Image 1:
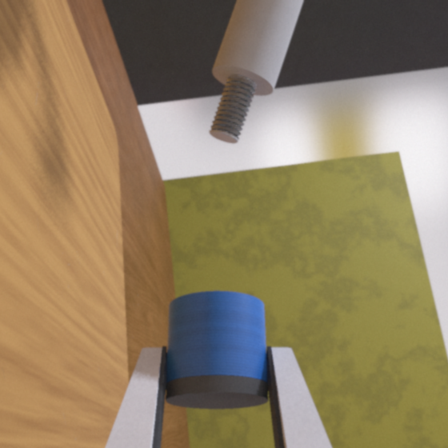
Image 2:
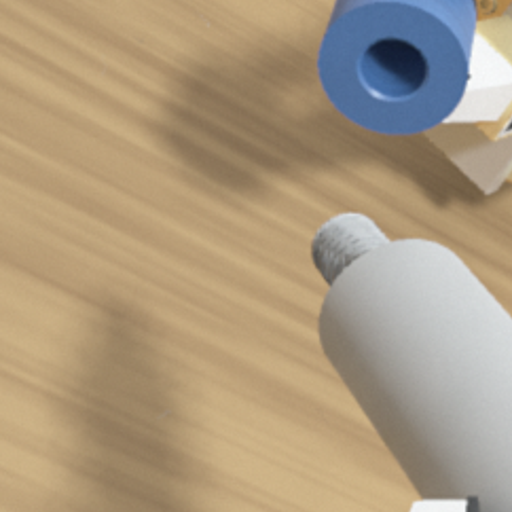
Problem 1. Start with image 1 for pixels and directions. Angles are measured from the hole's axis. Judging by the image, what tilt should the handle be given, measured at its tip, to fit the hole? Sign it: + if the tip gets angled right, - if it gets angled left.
19.2°
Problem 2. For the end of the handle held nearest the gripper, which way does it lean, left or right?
right
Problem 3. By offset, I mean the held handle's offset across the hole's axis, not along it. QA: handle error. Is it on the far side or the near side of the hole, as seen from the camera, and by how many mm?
Far side, 1.6 mm
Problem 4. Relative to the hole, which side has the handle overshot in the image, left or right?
Right
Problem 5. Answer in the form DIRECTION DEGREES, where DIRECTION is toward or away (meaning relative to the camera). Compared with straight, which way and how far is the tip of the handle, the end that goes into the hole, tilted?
away 21.3
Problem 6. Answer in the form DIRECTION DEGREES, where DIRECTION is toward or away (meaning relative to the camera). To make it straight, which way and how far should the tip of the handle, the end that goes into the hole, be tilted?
toward 21.3
